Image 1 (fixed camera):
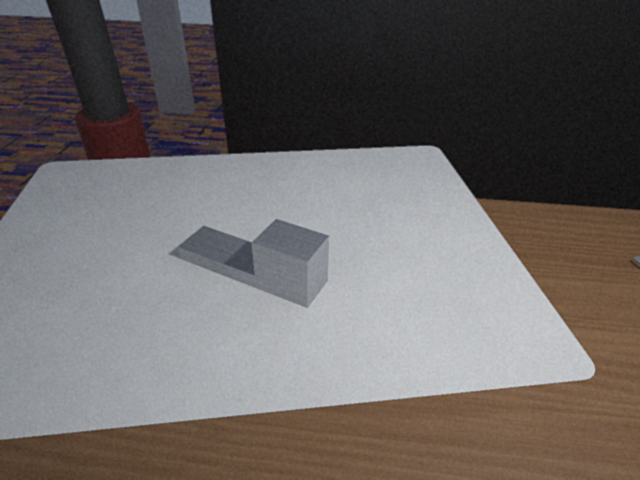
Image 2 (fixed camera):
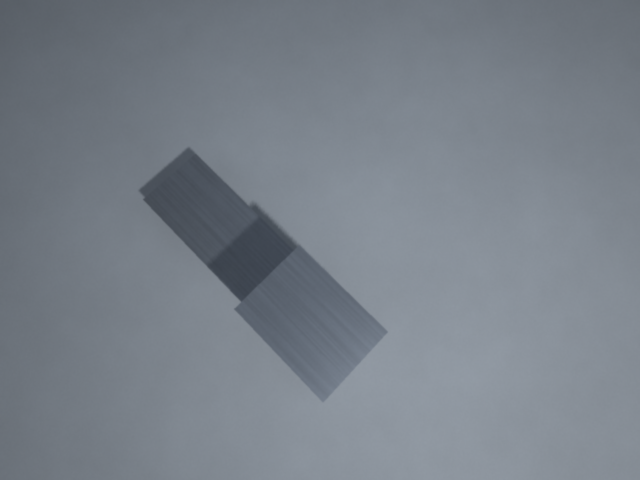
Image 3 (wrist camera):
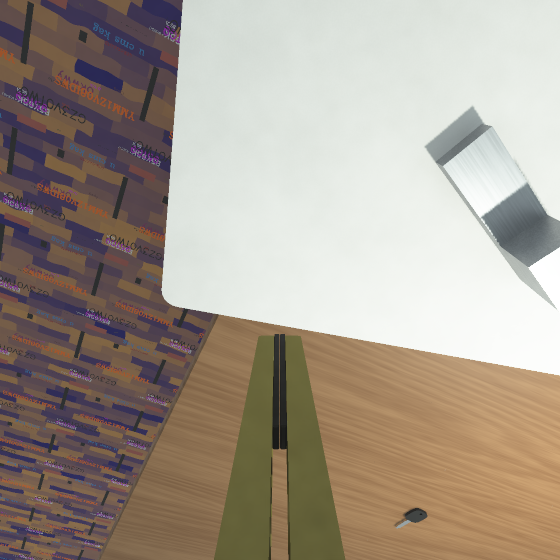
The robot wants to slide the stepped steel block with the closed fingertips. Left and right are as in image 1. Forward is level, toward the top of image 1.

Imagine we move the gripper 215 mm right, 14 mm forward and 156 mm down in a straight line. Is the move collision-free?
No.
